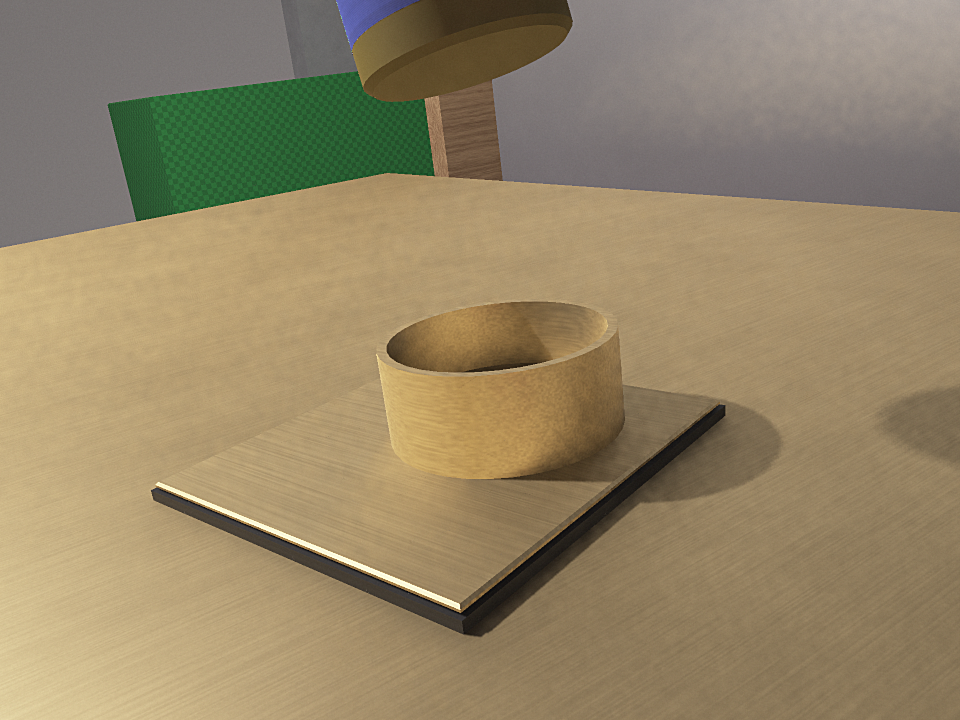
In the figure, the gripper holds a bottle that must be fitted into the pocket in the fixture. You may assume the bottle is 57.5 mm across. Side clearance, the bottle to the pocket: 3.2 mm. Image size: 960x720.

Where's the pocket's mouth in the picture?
(496, 333)

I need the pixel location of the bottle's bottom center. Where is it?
(469, 66)

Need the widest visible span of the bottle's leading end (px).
203 px

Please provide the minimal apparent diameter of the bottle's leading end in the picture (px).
45 px

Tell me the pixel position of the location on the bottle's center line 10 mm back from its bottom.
(458, 28)

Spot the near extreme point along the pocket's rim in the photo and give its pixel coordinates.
(500, 370)

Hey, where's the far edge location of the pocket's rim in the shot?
(493, 303)

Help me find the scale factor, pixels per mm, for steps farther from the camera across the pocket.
1.0

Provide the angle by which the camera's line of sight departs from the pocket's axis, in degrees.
73°

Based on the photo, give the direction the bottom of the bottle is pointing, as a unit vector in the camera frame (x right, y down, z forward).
[0.29, 0.95, 0.10]

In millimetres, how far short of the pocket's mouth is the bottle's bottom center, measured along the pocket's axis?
73 mm

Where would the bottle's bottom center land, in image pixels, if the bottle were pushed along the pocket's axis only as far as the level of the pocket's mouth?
(500, 329)

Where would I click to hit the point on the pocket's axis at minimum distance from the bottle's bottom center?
(464, 66)

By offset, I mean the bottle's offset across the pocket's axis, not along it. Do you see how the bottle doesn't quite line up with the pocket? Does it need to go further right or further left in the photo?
It needs to go further left.

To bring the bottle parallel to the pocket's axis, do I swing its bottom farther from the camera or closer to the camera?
Farther

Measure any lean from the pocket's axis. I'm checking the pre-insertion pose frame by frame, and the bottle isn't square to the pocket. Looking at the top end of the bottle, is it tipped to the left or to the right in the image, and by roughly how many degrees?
To the left, about 10°

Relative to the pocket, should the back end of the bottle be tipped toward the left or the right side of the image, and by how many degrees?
Toward the right side, 10 degrees

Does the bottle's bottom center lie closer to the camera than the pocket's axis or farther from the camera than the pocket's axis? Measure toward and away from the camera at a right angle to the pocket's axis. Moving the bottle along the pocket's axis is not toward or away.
Farther

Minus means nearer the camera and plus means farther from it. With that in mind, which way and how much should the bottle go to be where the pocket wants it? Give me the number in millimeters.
-3 mm

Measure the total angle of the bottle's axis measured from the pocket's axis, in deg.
16°
